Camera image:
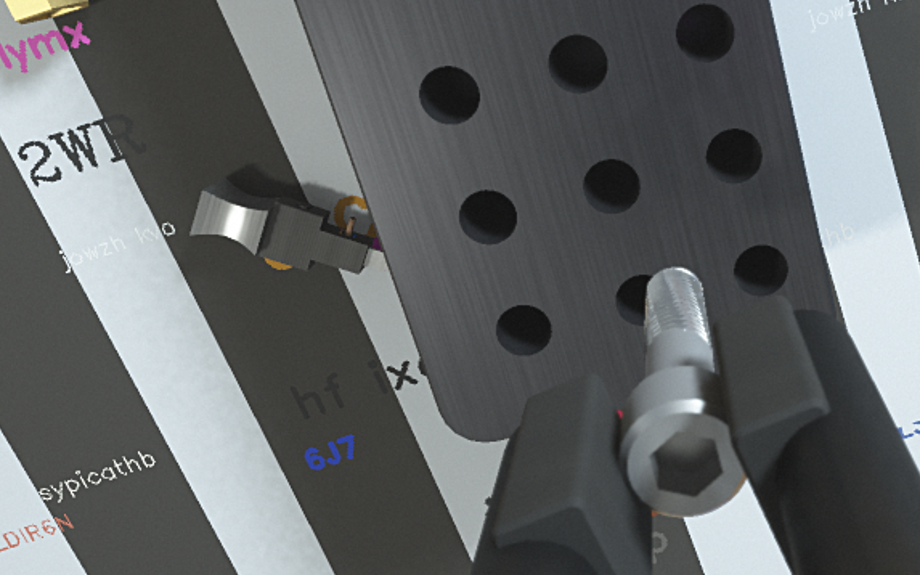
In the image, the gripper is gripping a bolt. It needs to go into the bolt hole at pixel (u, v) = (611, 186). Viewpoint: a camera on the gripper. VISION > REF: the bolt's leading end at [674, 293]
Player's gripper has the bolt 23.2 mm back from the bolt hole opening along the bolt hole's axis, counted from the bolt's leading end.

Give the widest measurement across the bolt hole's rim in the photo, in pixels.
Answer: 57

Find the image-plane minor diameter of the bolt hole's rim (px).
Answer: 55

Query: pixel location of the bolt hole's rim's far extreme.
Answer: [612, 214]

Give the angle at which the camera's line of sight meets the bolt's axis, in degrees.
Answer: 23

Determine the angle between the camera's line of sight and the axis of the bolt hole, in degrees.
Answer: 16

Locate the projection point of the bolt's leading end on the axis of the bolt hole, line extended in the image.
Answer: [606, 233]

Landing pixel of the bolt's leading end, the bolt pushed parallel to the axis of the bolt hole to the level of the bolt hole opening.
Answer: [668, 238]

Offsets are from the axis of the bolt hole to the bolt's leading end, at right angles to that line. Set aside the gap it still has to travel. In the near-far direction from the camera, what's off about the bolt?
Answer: It's too far from the camera.
